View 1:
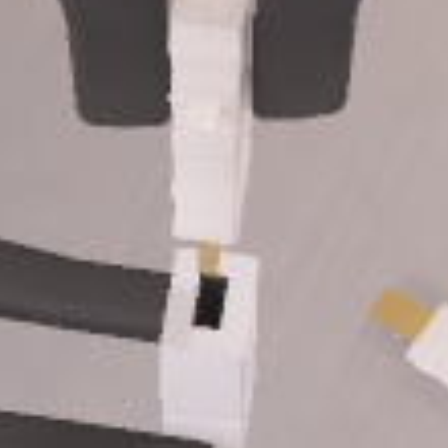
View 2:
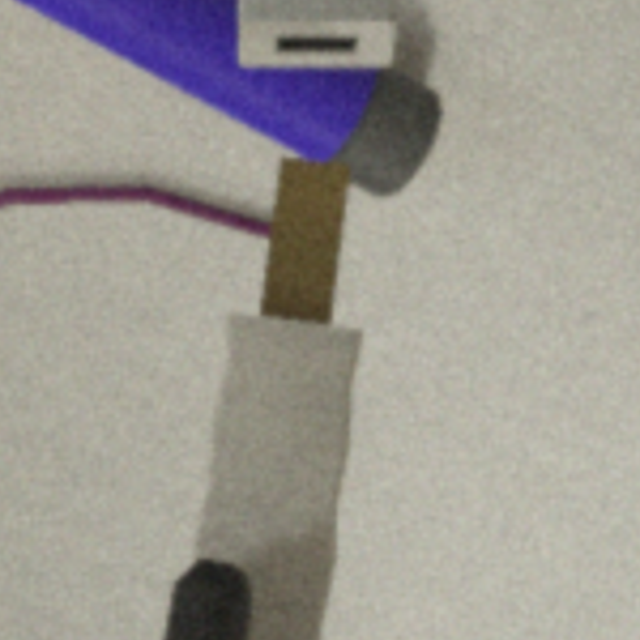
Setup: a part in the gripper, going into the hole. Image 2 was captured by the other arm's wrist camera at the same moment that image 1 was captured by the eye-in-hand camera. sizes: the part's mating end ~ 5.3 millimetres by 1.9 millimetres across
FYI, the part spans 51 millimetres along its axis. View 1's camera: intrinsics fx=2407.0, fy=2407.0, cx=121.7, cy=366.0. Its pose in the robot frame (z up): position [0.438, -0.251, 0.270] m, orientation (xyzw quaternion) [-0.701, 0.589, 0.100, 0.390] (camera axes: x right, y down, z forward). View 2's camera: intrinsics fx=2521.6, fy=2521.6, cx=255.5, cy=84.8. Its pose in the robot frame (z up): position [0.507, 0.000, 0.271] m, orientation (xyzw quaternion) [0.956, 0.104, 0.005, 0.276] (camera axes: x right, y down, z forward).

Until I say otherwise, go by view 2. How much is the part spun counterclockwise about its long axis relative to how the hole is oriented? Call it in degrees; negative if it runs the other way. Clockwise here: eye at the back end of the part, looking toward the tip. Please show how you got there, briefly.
Across its tip, its midline runs from [280, 160] to [350, 169]
Matched to the hole, that would run from [280, 160] to [350, 169]
So it's rolled about 0°
=> 0

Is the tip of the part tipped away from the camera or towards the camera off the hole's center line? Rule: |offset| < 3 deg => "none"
none

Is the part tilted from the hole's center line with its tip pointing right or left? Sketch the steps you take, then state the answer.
Tip at [315, 164]
30 mm back along its center line: [263, 562]
If it were straight, that would be at [319, 564]
The difference has a component of 56.1 px left
At about 14.22 px/mm, that's 56.1 / 14.22 = 3.9 mm
Its back end leans asin(3.9 / 30) = 7° that way, so its tip points right
=> right

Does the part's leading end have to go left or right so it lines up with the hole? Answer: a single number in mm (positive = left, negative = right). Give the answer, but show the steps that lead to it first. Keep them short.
Tip at [315, 164], hole at [316, 44]
Gap along the axis ≈ 9.8 mm
Pushed straight in, it lands at [314, 44]
Its miss has a component of 1.6 px left
Scale that way ≈ 13.12 px/mm
Offset = 1.6 / 13.12 = 0.1 mm
=> -0.1

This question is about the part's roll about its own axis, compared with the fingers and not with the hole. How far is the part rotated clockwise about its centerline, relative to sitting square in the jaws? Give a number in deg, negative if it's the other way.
11

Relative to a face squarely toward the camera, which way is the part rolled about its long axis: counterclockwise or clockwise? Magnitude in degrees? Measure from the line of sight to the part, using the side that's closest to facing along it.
Hard to tell from this view: probably between 3 deg clockwise and 26 deg counterclockwise. I'd look again from closer, or from another side.

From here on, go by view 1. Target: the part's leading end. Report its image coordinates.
[211, 250]

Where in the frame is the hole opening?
[210, 301]

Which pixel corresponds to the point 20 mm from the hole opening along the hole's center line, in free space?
[212, 190]

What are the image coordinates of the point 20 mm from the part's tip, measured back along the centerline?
[212, 156]

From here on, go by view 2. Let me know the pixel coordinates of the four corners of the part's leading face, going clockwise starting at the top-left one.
[280, 155], [351, 164], [350, 173], [280, 164]

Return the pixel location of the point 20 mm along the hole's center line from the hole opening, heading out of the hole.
[318, 295]

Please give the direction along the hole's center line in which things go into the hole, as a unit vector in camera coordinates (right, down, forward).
[0.00, -0.92, 0.39]

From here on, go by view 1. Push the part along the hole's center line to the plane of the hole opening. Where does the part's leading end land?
[210, 302]

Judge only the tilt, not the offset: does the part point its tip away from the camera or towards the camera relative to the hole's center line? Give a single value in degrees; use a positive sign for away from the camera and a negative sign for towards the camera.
8

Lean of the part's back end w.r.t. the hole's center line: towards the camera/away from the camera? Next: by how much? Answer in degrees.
8 deg towards
